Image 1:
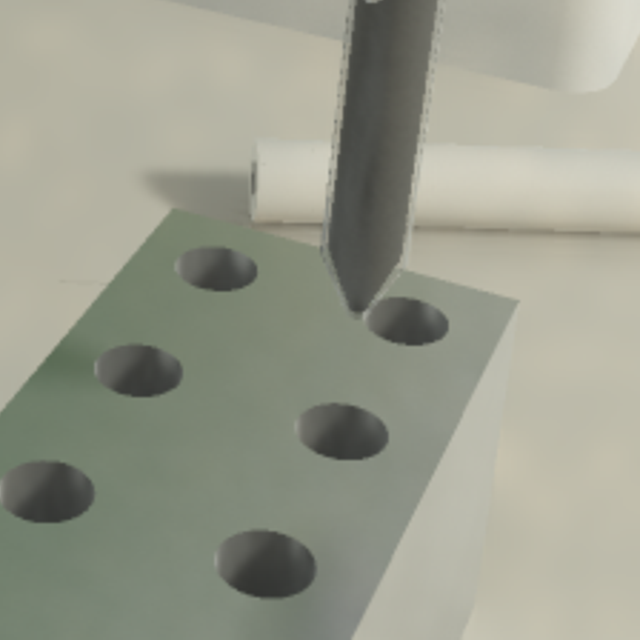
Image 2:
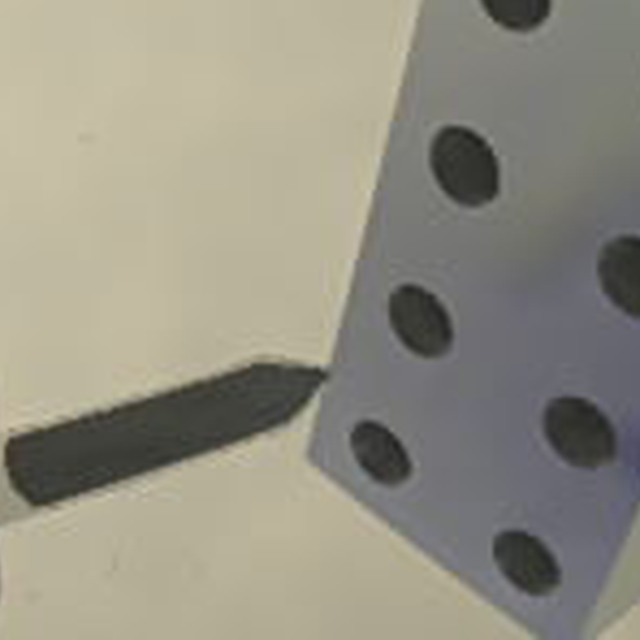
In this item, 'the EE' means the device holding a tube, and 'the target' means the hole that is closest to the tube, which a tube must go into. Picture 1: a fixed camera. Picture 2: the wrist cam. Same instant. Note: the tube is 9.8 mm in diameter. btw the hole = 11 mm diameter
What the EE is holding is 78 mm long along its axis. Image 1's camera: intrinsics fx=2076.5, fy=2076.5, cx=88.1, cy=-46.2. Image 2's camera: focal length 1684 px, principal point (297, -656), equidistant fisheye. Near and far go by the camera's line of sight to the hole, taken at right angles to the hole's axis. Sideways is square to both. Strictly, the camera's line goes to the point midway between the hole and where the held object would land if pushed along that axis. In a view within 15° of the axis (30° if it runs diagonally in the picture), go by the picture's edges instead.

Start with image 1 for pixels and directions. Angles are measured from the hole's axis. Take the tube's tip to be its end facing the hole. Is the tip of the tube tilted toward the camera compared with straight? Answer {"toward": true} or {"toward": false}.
{"toward": false}
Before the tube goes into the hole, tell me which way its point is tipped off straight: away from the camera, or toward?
Away
